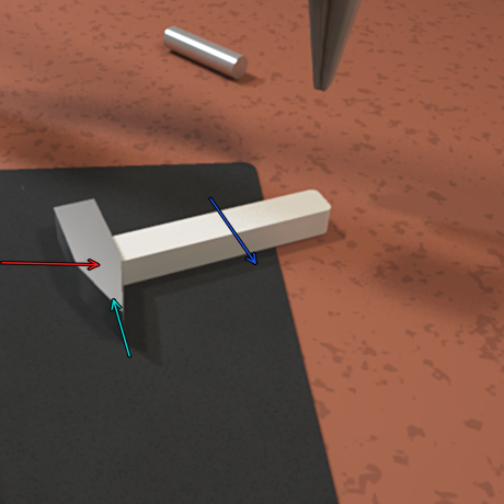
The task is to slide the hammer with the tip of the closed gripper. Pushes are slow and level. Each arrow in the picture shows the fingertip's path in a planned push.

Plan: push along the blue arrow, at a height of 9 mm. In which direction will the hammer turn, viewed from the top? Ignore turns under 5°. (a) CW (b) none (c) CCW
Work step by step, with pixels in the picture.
The push goes from [210, 198] to [255, 263].
In the picture, it goes mostly down.
The center of mass is at [104, 256]. Projected to the push's height, it's at [105, 262].
The push's line passes right of the center of mass.
Pushing down, right of the center of mass, turns it clockwise.
Answer: a
